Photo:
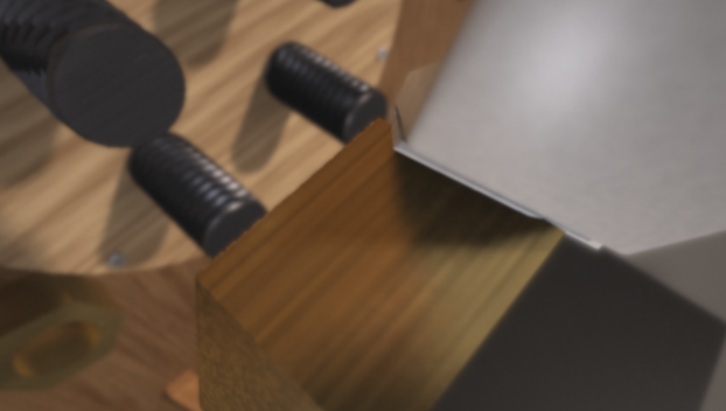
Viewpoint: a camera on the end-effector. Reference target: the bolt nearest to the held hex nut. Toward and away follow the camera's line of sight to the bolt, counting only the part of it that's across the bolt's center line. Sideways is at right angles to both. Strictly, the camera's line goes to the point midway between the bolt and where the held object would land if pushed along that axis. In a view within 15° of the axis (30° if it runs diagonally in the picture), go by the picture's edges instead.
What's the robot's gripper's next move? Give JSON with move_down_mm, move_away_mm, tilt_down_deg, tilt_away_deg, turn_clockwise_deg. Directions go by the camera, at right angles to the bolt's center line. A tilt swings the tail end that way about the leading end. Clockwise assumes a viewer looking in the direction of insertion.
{"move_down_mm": -0.3, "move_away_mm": 0.2, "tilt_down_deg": 0, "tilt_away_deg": 0, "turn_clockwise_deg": 0}
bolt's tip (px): [127, 93]
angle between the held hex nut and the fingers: 56.0°
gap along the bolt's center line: 54.3 mm
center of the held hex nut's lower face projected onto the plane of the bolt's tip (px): [125, 94]
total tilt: 0.3°
